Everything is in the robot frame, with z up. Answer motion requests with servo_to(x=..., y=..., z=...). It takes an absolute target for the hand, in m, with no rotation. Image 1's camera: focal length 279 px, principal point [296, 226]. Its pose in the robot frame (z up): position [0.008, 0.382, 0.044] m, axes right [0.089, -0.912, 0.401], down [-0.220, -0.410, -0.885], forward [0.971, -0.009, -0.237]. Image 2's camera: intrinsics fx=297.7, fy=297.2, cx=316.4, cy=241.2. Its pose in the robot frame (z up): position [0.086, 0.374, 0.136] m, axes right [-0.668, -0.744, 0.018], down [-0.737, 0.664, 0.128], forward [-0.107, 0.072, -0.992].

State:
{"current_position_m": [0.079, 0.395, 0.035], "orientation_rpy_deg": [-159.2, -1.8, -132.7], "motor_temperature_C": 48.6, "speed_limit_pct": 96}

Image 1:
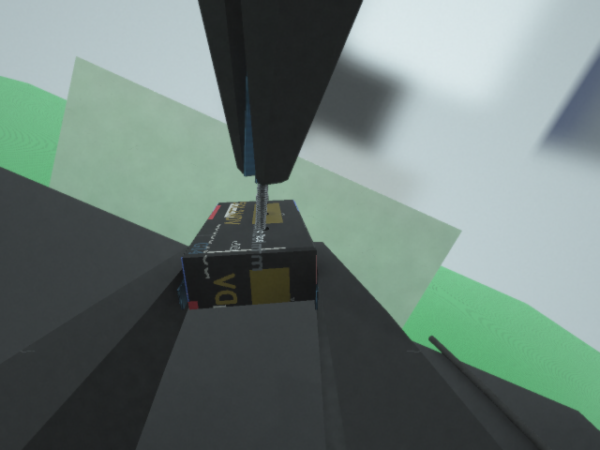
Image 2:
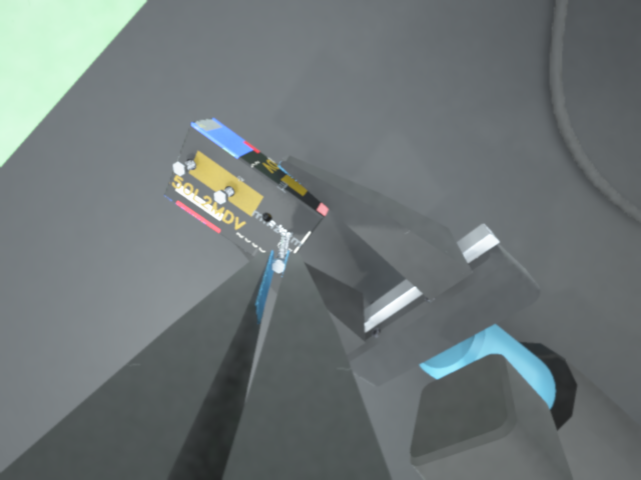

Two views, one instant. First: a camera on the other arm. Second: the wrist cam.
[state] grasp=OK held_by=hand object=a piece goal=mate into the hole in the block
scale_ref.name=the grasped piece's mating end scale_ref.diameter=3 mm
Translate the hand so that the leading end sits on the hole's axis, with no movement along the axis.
servo_to(x=0.089, y=0.397, z=0.035)

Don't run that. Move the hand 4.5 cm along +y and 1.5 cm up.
servo_to(x=0.079, y=0.440, z=0.050)
